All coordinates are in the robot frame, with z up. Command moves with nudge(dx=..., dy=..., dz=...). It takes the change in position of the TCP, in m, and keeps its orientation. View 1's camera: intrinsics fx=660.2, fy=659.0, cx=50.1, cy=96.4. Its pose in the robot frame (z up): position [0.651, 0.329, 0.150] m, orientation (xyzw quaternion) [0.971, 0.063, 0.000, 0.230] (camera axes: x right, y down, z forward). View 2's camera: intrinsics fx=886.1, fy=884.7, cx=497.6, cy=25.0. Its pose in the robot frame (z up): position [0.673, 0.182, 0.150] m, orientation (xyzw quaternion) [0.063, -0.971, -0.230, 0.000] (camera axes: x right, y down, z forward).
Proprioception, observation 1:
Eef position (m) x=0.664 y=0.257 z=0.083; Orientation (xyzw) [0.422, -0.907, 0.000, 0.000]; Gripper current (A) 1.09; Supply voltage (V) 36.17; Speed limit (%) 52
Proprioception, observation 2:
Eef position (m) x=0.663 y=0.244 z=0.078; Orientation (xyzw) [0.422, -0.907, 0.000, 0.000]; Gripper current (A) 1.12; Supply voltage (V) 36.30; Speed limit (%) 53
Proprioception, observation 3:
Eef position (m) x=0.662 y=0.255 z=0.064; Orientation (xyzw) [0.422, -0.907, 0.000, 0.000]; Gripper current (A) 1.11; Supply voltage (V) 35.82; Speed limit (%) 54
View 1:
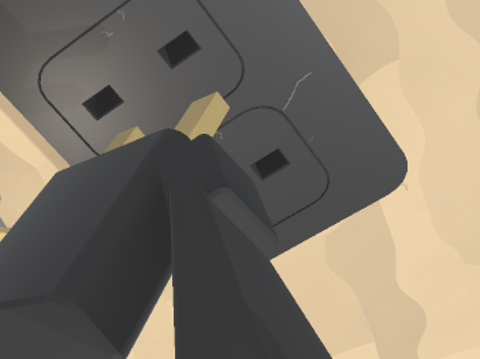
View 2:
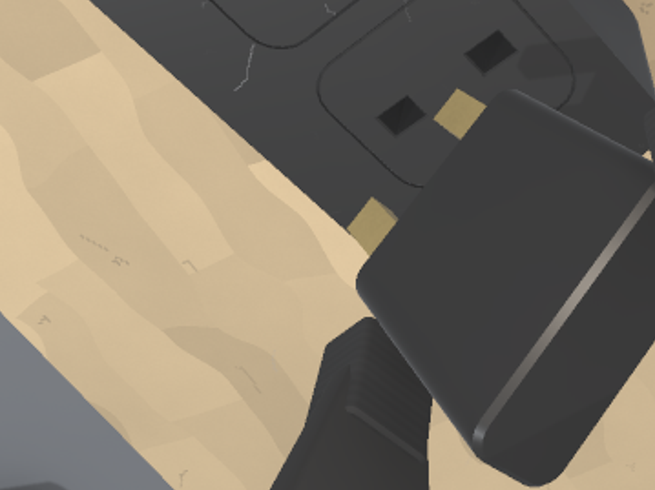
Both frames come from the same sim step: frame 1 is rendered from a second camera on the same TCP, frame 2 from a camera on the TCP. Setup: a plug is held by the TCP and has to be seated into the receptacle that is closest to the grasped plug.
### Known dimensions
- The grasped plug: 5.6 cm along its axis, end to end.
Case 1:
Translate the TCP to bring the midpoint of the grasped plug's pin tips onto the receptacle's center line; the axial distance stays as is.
nudge(dx=-0.004, dy=-0.001, dz=0.000)
